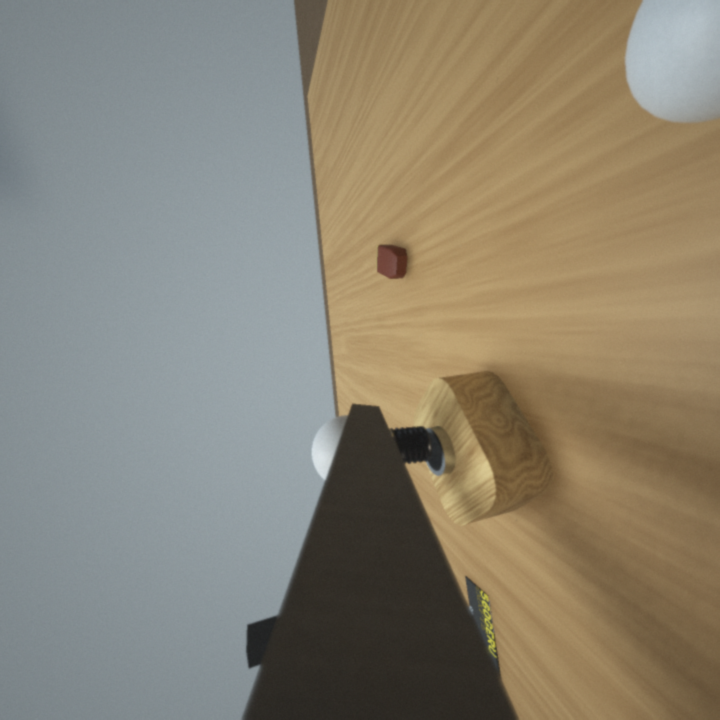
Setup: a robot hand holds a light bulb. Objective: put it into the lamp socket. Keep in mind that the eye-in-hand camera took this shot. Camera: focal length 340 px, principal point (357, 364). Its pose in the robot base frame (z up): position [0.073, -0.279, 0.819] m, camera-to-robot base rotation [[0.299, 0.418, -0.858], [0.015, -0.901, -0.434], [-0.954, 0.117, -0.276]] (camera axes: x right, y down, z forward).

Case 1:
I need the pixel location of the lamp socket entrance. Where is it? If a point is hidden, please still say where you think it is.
(432, 451)
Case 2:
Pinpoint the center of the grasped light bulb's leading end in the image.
(424, 443)
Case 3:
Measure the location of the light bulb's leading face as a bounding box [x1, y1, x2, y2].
[417, 425, 432, 461]
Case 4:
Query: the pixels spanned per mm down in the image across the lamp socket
2.7
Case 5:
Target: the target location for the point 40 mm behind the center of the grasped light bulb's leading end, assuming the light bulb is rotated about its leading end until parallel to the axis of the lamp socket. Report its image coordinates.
(321, 464)
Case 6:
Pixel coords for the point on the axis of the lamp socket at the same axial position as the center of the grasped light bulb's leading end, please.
(425, 453)
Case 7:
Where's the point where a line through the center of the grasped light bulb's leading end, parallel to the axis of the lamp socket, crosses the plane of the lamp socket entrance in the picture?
(431, 442)
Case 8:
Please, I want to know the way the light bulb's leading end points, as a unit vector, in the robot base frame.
[0.09, -0.04, -0.99]
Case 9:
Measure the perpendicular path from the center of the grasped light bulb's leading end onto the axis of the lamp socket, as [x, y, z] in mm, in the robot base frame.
[1.4, -3.5, 0.0]
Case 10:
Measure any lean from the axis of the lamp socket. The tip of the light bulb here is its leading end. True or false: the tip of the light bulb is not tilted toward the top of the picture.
True
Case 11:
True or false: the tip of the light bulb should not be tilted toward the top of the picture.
False
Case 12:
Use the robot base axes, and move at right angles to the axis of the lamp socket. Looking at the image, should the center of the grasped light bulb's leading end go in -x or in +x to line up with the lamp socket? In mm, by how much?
+x, 1.4 mm
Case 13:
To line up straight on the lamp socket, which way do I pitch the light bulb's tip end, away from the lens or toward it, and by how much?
Away from the lens, 2.1°
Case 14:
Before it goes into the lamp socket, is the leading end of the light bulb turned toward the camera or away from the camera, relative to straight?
toward
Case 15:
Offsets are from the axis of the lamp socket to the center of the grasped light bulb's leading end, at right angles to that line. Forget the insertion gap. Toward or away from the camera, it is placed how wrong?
Too much toward the camera
